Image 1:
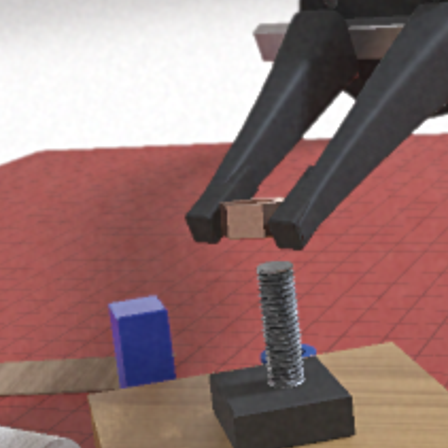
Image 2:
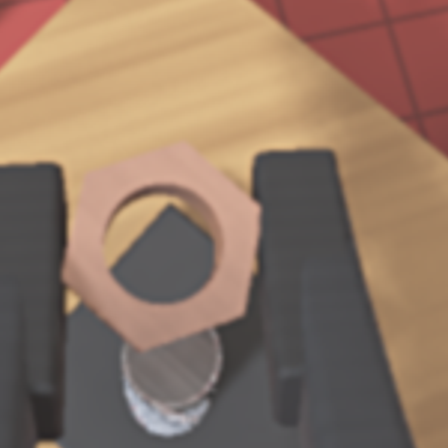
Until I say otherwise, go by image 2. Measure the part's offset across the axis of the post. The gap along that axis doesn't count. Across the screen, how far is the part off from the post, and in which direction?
1.5 mm to the left
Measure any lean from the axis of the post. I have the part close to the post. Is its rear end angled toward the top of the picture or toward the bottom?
Bottom
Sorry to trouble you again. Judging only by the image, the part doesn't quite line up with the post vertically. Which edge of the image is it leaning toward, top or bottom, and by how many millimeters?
Top, 8.0 mm
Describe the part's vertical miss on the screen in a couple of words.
Too far up
